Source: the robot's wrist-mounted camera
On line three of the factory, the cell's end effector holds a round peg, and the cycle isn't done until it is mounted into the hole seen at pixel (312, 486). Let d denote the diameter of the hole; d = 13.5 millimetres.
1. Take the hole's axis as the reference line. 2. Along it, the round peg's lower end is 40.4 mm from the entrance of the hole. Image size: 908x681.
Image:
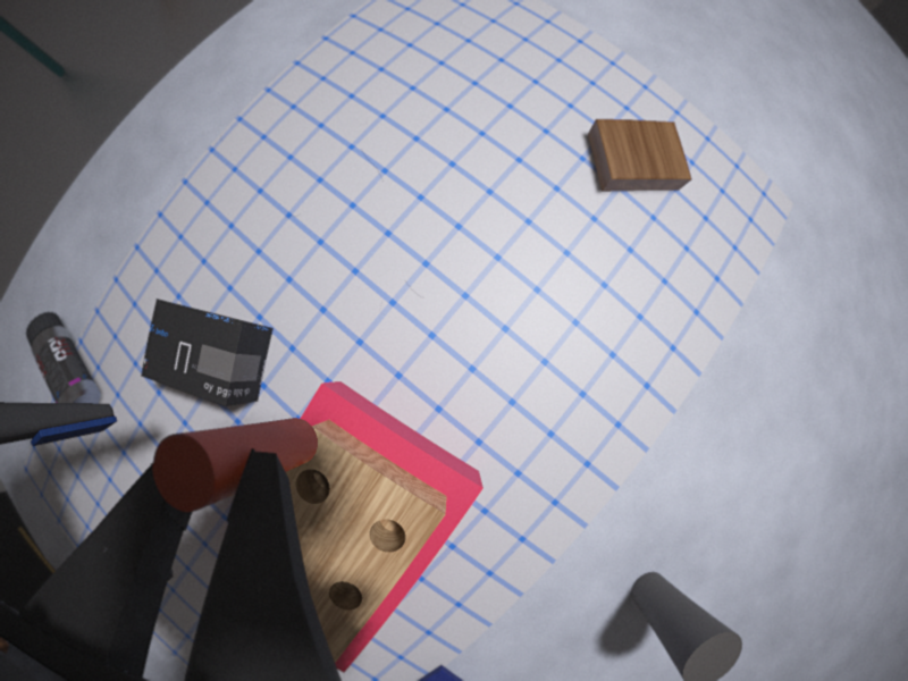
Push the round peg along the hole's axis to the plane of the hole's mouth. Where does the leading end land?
[335, 423]
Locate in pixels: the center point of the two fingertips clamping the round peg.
[229, 458]
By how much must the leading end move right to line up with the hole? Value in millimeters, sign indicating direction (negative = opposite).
-10
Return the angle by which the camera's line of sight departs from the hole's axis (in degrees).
24 deg
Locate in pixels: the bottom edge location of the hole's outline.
[313, 503]
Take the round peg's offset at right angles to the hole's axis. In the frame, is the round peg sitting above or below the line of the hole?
Above
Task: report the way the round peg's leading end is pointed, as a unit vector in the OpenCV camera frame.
[0.00, 0.12, 0.99]
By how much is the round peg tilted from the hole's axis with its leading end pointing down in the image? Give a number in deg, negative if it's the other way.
3
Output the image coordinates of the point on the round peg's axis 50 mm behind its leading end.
[190, 470]
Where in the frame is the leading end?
[295, 441]
